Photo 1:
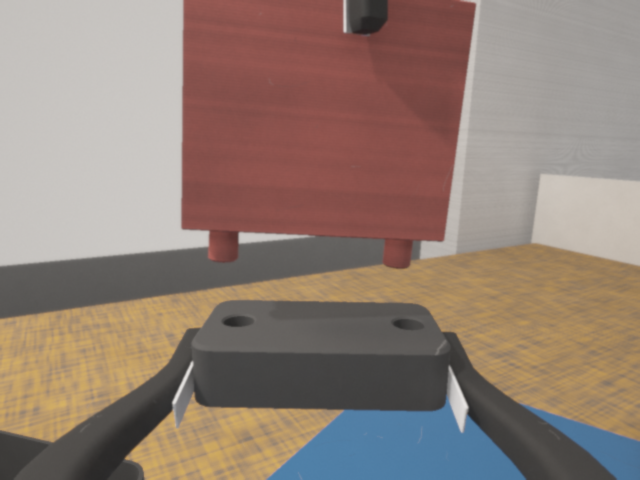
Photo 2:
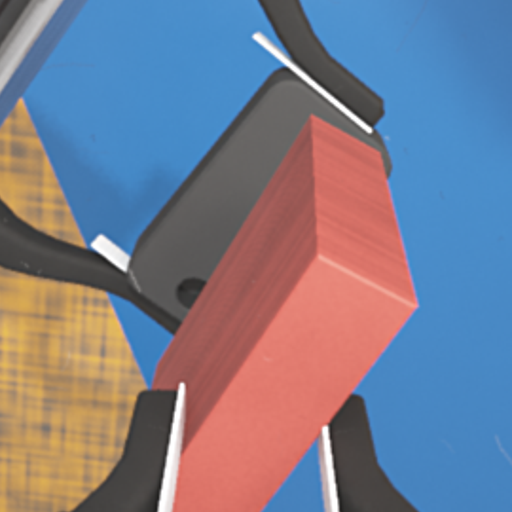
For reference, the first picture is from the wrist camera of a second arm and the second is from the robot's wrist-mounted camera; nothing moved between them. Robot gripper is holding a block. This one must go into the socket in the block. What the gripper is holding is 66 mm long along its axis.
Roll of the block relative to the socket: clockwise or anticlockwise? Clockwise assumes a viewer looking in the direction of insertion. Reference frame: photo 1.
Anticlockwise

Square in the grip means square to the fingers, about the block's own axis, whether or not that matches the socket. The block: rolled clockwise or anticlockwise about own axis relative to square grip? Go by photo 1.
Clockwise

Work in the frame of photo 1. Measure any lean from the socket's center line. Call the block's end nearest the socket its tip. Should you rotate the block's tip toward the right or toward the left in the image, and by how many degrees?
Toward the right, 3°

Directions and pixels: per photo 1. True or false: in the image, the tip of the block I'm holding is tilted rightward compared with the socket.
False

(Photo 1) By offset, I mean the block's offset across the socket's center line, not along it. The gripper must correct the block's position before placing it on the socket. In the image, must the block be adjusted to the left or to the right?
To the right

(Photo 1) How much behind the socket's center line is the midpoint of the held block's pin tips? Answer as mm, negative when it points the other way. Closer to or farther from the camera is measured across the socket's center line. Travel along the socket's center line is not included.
0.4

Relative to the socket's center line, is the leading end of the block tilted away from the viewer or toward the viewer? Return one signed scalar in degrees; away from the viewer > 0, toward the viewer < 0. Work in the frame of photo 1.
-1

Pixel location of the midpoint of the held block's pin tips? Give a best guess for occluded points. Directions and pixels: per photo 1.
(312,262)

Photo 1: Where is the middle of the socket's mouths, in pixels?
(323,321)

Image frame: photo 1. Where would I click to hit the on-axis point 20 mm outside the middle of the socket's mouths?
(324,250)

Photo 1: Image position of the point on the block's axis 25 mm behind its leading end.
(319,168)

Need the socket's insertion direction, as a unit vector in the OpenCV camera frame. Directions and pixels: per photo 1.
[-0.02, 0.97, 0.23]

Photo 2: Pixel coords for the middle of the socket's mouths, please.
(253,225)

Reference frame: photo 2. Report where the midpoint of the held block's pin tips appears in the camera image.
(262,245)

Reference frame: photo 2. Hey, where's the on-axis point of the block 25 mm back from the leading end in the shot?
(257,305)

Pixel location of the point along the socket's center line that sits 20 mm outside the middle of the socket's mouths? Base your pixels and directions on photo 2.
(251,261)

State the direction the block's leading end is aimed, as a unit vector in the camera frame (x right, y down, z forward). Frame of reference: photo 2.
[0.05, -0.44, 0.90]

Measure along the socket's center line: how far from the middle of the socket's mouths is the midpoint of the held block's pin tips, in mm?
16.6 mm

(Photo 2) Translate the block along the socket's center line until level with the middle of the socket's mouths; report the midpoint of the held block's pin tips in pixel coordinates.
(263,216)

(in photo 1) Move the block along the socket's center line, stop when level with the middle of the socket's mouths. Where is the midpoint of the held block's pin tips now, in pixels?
(311,320)

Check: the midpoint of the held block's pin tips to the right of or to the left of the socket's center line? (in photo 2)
Right

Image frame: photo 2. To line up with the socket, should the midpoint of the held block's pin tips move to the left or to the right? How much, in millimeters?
2.2 mm left
